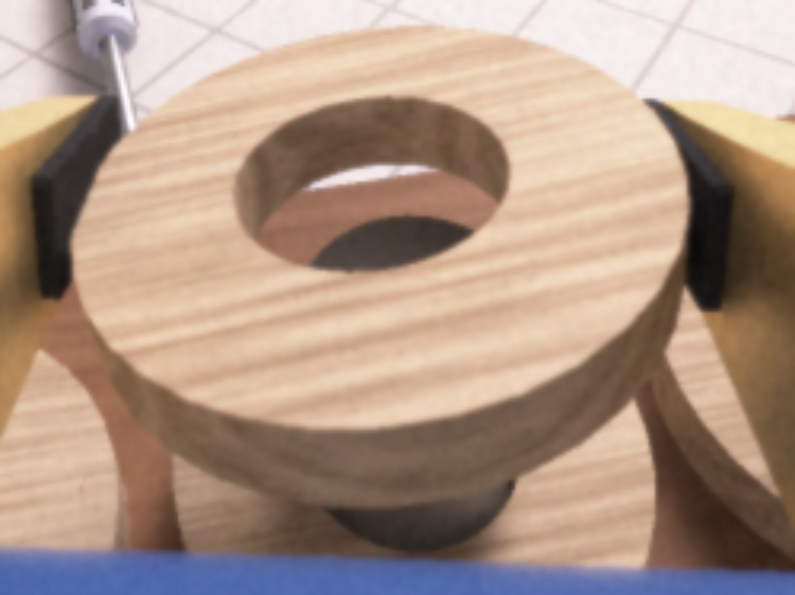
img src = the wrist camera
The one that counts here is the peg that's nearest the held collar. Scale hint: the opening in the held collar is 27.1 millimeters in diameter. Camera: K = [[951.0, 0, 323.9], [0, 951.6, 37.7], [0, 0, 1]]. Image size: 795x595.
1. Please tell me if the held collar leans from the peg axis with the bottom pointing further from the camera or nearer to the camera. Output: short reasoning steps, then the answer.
If it were straight, the held collar would be seen about 40° from end-on
It's seen about 48° from end-on
Its tail end leans 48 - 40 = 8° further from the camera, so its bottom points nearer to the camera
Final answer: nearer

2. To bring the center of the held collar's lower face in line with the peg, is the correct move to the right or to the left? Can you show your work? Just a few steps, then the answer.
Bottom at [380, 246], peg at [415, 306]
Gap along the axis ≈ 8.3 mm
Pushed straight on, it lands at [380, 297]
Its miss has a component of 35.9 px to the left
Scale that way ≈ 9.4 px/mm
Offset = 35.9 / 9.4 = 3.8 mm
Final answer: right

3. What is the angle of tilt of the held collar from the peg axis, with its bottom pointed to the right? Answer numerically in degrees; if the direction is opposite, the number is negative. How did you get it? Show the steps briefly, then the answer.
Bottom at [380, 246]
10 mm back along its center line: [368, 168]
If it were straight, that would be at [381, 177]
The difference has a component of 12.9 px to the left
At about 10.4 px/mm, that's 12.9 / 10.4 = 1.2 mm
Its tail end leans asin(1.2 / 10) = 7° that way, so its bottom points to the right
Final answer: 7

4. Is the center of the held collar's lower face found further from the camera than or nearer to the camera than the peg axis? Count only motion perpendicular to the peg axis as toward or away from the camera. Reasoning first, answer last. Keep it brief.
Bottom at [380, 246], peg at [415, 306]
Gap along the axis ≈ 8.3 mm
Pushed straight on, it lands at [380, 297]
Its miss has a component of 6.7 px further from the camera
Scale that way ≈ 7.76 px/mm
Offset = 6.7 / 7.76 = 0.9 mm
Final answer: further
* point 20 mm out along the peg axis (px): [421, 173]
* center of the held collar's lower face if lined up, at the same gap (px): [418, 255]
